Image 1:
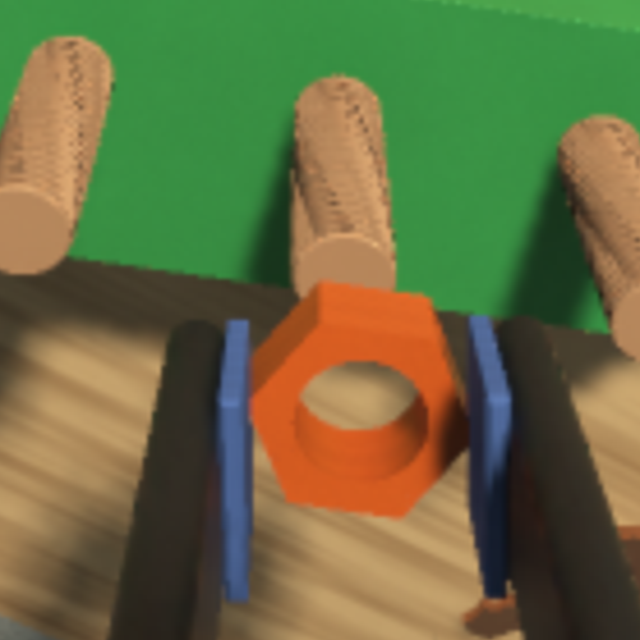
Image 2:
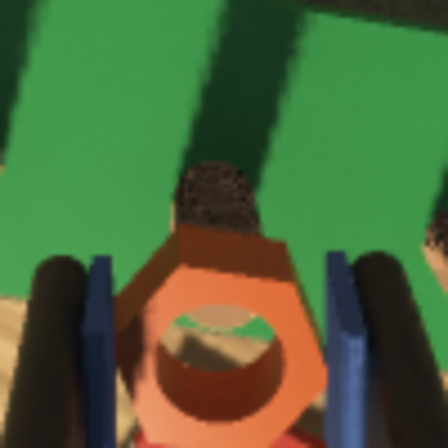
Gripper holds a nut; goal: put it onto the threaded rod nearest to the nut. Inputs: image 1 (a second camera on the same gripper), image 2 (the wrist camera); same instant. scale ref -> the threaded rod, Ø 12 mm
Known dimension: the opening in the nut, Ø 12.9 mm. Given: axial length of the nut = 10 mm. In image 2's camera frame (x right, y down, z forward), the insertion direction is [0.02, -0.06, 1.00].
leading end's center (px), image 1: (357, 373)
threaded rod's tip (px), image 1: (344, 279)
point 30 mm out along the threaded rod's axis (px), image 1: (352, 457)
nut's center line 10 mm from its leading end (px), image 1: (361, 421)
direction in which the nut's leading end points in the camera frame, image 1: [0.01, -0.23, 0.97]
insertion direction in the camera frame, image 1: [0.01, -0.39, 0.92]
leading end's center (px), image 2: (216, 315)
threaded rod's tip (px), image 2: (221, 281)
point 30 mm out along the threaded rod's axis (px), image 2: (230, 370)
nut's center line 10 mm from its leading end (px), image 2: (219, 363)
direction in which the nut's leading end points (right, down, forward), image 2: [0.01, -0.23, 0.97]
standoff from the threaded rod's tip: 15.8 mm
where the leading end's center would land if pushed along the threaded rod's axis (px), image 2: (213, 273)
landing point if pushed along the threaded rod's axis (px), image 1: (353, 286)
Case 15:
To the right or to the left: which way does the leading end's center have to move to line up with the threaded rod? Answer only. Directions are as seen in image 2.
right
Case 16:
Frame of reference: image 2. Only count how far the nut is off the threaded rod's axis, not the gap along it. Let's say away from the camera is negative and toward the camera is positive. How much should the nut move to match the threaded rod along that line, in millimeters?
-1.0 mm
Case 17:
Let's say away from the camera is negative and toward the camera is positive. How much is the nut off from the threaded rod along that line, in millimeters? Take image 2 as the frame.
+1.0 mm
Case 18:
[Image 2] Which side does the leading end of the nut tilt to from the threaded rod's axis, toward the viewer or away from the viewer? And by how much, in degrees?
toward, 10 deg
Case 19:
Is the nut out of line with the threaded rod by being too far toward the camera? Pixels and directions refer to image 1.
No
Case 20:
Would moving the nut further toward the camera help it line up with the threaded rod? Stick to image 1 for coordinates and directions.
Yes
